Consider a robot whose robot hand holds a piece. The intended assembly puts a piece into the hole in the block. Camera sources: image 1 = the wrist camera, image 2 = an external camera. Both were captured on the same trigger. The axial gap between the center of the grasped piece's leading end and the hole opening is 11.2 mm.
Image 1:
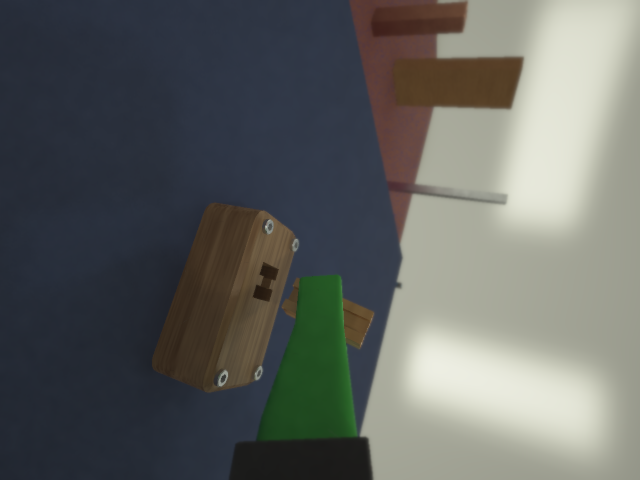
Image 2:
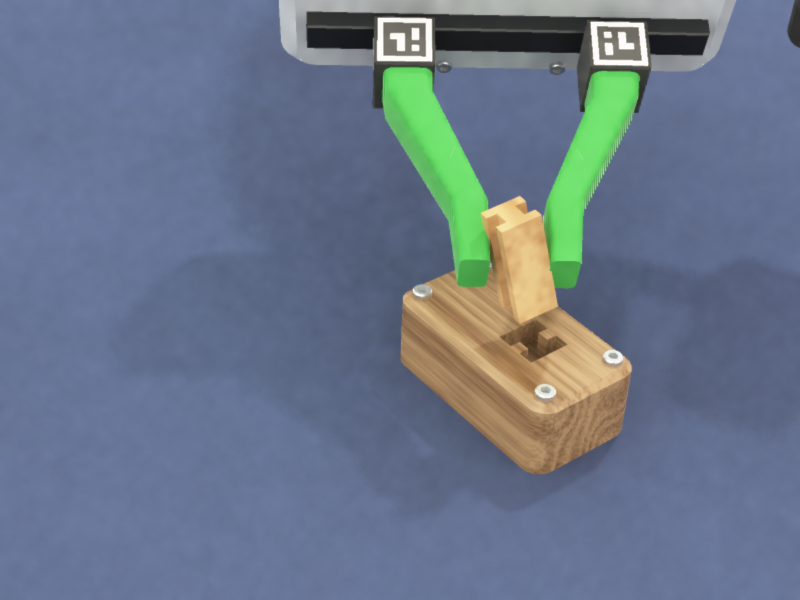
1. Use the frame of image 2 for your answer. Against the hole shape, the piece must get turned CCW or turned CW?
CCW

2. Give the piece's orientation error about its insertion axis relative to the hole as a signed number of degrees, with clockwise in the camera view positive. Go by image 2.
12°

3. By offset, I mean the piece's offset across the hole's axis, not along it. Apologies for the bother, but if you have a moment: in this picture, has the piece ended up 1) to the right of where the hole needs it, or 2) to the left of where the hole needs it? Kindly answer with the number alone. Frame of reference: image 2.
2

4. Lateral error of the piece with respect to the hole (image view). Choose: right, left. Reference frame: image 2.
Left

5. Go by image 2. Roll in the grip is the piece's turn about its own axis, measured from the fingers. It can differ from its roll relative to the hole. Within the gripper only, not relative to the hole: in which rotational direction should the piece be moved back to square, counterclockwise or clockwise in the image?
Clockwise

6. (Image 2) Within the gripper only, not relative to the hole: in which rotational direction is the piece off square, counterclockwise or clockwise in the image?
Counterclockwise

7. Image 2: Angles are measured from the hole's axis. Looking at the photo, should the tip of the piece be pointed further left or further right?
It should be pointed further left.
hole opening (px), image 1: [266, 282]
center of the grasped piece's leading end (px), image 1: [291, 296]
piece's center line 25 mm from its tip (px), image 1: [354, 325]
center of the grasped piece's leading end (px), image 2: [528, 304]
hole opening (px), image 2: [533, 340]
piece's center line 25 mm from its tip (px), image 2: [513, 228]
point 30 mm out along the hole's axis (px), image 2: [543, 251]
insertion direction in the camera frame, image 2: [-0.03, 0.79, 0.61]
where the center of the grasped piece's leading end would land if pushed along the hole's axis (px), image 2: [524, 337]
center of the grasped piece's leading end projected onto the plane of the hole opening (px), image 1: [265, 289]

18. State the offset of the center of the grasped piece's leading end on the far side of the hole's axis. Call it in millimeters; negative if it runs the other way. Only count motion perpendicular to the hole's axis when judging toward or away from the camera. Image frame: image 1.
0.7

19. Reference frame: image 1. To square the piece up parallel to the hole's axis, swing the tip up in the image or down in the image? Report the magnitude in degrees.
down, 10°

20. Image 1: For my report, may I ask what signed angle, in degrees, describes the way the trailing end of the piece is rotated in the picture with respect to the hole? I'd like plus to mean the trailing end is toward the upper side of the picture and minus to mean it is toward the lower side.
-10°

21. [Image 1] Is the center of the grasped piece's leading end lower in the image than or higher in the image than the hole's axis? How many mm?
lower, 2.6 mm

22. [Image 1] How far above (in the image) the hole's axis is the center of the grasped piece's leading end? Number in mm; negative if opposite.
-2.6
